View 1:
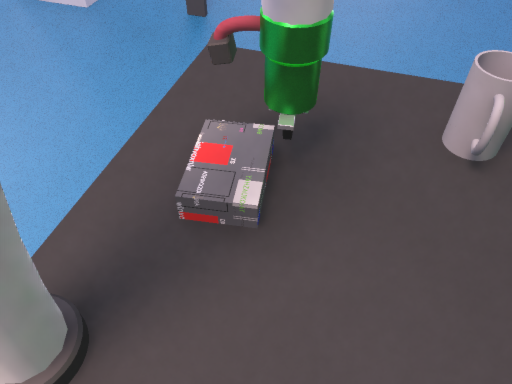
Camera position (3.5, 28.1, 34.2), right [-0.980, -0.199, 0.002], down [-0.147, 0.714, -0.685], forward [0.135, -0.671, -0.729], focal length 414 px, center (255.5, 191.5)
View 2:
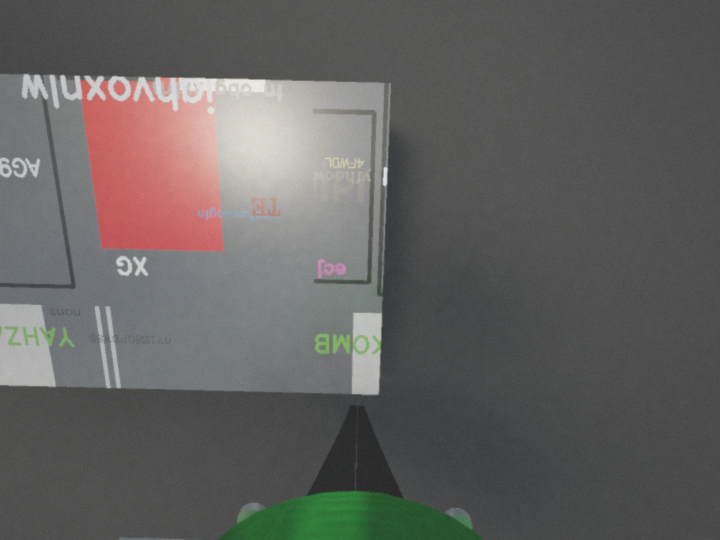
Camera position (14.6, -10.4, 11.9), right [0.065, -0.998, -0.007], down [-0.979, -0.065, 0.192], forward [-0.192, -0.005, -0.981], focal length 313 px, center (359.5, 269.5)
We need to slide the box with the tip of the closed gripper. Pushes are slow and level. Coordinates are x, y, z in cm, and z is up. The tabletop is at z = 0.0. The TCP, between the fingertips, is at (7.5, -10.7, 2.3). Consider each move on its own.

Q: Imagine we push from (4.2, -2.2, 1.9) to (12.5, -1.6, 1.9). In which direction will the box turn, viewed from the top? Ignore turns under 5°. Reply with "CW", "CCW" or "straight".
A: CW

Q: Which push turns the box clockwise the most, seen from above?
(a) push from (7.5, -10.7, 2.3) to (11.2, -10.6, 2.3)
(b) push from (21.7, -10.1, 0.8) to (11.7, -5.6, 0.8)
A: (b)

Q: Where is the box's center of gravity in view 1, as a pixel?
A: (229, 169)

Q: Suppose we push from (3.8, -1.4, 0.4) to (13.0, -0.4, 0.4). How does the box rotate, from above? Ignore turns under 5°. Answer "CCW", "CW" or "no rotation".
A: CW

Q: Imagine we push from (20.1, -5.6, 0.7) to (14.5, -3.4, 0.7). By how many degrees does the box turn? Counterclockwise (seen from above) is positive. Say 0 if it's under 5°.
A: 7

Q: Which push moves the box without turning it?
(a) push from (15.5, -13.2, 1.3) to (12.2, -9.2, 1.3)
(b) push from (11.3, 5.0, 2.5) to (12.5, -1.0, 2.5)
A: (b)

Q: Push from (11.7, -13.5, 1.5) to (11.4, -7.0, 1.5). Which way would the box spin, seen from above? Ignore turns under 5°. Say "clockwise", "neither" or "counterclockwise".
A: clockwise

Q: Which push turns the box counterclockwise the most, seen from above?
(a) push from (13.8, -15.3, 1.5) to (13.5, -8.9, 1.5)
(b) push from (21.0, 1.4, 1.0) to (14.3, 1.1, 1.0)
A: (b)

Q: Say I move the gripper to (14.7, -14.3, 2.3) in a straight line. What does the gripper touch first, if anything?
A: The box
